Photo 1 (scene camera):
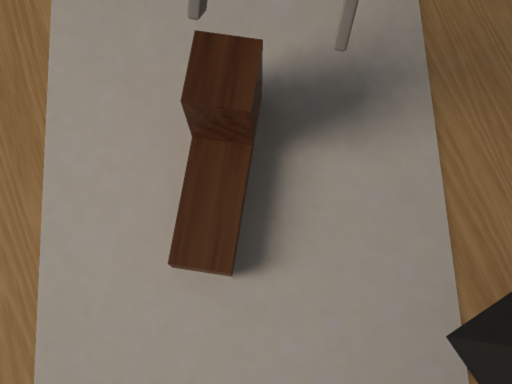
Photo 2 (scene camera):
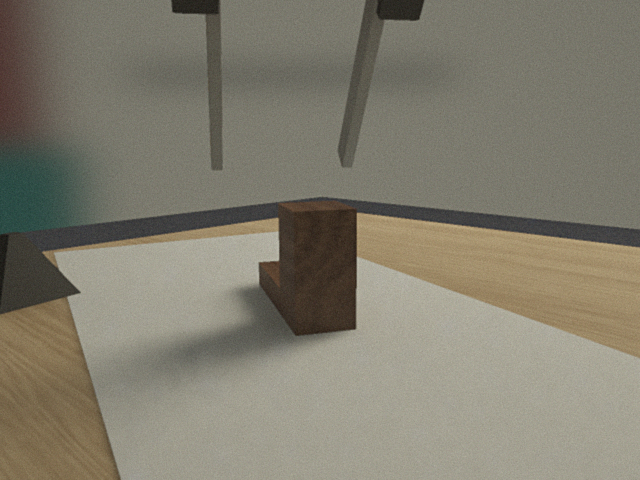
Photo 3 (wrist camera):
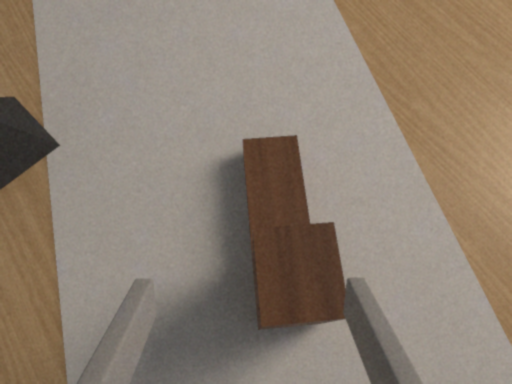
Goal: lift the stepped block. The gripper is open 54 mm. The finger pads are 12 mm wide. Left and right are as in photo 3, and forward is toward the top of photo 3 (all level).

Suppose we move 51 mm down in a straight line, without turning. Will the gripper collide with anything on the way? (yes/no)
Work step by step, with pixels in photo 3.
Path of the gripper's tip: [250, 294] to [250, 308]
Height above the table: 82 mm to 31 mm
After 19 mm, a finger hits the stepped block at [332, 314].
Answer: yes
